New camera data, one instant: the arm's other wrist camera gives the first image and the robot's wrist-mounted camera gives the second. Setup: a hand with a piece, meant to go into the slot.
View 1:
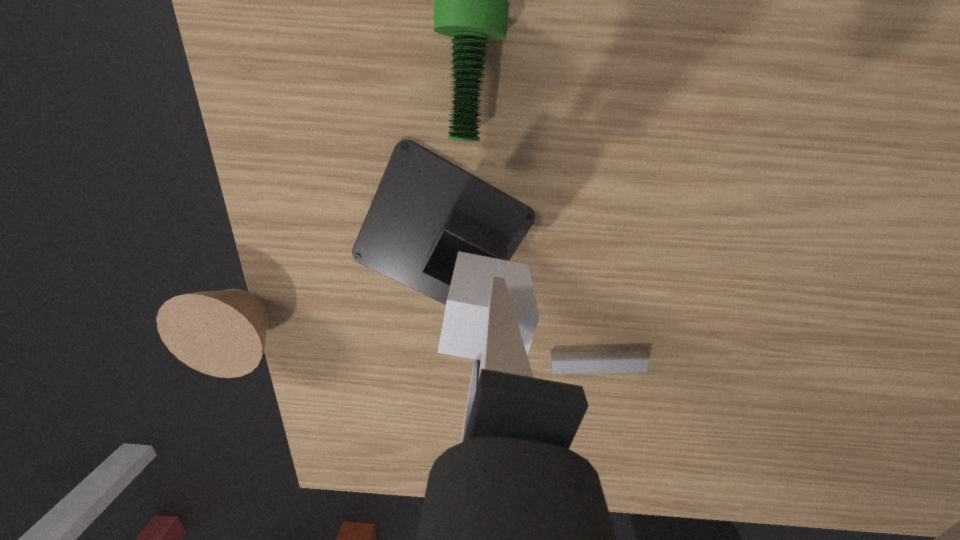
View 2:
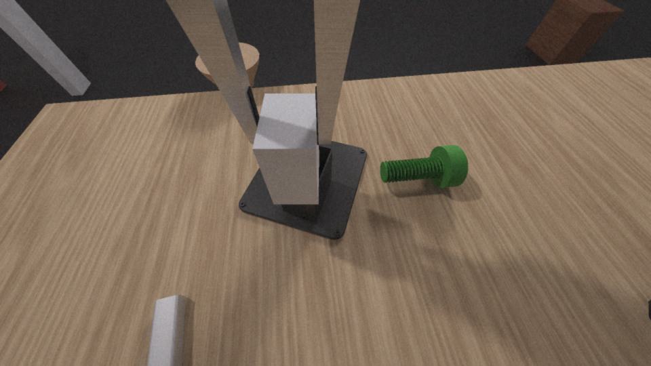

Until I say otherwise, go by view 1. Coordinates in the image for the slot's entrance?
(464, 268)
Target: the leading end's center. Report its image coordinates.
(488, 280)
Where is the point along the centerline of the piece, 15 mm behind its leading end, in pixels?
(488, 292)
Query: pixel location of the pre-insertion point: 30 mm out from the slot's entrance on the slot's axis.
(460, 292)
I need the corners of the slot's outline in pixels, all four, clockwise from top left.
(444, 230), (507, 263), (483, 302), (422, 272)
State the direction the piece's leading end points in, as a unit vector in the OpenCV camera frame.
[0.03, -0.43, 0.90]
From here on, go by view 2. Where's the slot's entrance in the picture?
(304, 164)
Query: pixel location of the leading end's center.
(297, 178)
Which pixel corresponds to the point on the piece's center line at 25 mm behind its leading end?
(294, 155)
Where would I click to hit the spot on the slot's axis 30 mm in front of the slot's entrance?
(300, 135)
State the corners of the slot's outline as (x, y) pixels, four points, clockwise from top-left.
(295, 140), (331, 148), (313, 192), (274, 181)
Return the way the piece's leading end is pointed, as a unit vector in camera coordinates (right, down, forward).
[0.00, 0.55, 0.84]
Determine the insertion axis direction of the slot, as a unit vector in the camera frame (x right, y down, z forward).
[0.00, 0.55, 0.83]
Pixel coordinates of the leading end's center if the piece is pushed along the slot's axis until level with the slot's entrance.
(298, 180)
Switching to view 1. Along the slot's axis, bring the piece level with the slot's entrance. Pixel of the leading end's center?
(488, 277)
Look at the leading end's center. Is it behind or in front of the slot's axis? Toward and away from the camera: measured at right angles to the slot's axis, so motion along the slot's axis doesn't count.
behind
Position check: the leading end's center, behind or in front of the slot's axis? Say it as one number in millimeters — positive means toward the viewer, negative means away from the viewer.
-4.9
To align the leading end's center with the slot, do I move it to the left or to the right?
left
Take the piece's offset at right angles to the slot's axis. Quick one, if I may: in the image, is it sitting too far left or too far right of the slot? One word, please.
right
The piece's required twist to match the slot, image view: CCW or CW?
CW
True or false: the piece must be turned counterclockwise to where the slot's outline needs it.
False
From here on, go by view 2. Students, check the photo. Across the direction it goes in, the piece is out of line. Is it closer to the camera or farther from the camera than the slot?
Closer
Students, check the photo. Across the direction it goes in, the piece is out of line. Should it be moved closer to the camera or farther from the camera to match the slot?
Farther
